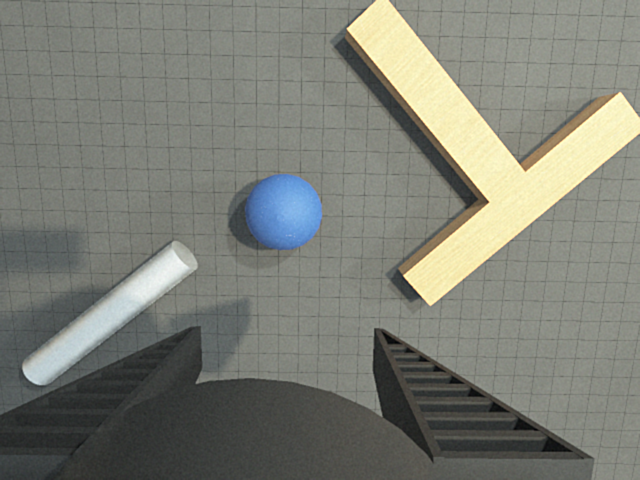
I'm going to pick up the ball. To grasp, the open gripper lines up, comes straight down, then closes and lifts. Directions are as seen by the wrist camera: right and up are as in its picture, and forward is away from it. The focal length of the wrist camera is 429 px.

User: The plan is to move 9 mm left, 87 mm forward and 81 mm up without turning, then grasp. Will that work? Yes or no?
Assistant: No

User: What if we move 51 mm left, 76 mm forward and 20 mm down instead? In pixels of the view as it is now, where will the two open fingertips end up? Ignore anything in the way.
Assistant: (148, 349) and (266, 350)

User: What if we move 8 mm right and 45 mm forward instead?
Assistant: (243, 324) and (377, 325)

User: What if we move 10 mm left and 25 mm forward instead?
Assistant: (194, 333) and (343, 334)

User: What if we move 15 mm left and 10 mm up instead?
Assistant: (163, 321) and (335, 323)
